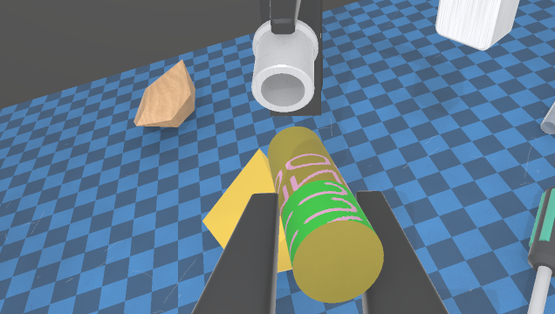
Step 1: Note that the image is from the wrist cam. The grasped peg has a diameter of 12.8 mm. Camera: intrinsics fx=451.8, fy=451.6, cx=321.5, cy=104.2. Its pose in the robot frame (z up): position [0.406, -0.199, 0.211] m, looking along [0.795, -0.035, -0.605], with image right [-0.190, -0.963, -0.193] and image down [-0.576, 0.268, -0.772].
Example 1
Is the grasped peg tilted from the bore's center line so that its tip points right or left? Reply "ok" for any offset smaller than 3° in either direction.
left
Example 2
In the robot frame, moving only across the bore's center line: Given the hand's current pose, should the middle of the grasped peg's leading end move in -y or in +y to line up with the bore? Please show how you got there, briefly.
Move right ≈ -4.0 mm, along [-0.16, -0.95, -0.27]
Move away from the camera ≈ 9.9 mm, along [0.14, 0.25, -0.96]
y: -4.0 × -0.95 + 9.9 × 0.25 = 6.3 mm
Answer: +y
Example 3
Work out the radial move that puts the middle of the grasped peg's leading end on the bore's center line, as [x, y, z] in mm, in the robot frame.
[2.0, 6.2, -8.4]
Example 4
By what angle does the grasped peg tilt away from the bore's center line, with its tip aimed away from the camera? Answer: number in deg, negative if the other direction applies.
29
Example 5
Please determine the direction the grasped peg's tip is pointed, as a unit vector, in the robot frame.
[0.93, 0.09, -0.35]
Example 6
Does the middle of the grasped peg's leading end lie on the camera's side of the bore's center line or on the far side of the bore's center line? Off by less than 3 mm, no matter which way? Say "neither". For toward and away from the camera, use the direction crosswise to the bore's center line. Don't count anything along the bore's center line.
camera's side
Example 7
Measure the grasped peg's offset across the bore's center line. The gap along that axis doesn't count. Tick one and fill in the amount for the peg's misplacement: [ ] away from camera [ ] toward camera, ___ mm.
Toward camera, 9.9 mm
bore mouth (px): (282, 90)
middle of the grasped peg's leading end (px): (295, 153)
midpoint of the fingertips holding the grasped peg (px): (317, 200)
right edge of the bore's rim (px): (305, 91)
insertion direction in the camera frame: [-0.02, -0.68, 0.73]
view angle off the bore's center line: 42°
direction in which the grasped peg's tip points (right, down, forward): [-0.19, -0.25, 0.95]
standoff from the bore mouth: 32.5 mm
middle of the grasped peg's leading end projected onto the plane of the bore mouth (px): (297, 64)
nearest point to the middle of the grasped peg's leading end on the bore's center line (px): (277, 179)
